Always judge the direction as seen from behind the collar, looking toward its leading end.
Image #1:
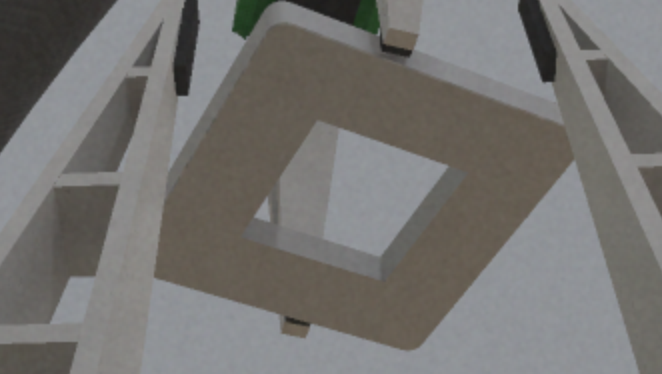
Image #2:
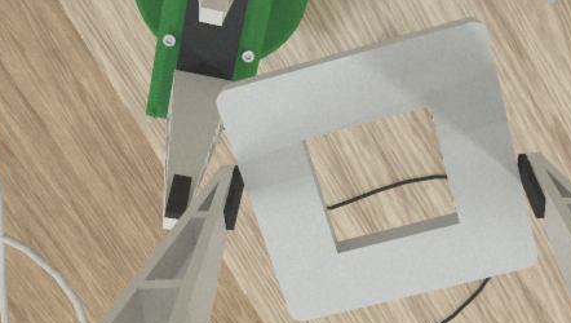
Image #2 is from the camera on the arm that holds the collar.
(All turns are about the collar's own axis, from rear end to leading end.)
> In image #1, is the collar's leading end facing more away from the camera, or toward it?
Toward
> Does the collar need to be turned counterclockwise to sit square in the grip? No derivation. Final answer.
No
